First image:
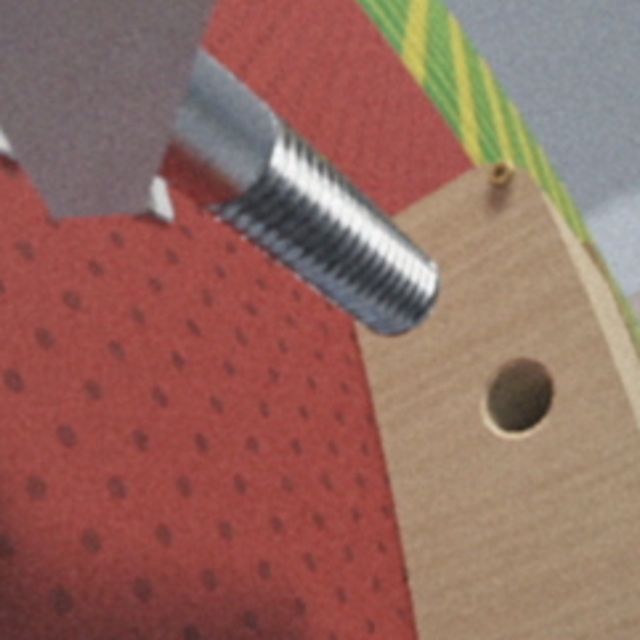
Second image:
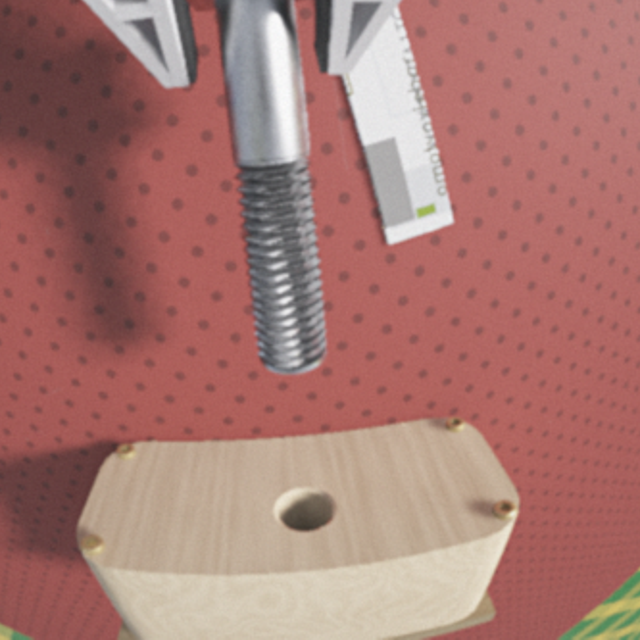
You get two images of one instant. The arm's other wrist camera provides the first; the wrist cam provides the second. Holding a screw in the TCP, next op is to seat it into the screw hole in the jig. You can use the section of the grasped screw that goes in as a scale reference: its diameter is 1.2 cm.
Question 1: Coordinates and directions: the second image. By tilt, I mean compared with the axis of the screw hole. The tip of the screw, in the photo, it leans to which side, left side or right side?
right

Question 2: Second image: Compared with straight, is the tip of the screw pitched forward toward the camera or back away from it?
The tip is pitched back away from the camera.

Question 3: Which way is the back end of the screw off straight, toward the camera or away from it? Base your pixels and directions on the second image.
Toward the camera, by 2°.

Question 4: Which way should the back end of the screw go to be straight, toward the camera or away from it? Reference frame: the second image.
Away from the camera, by 2°.
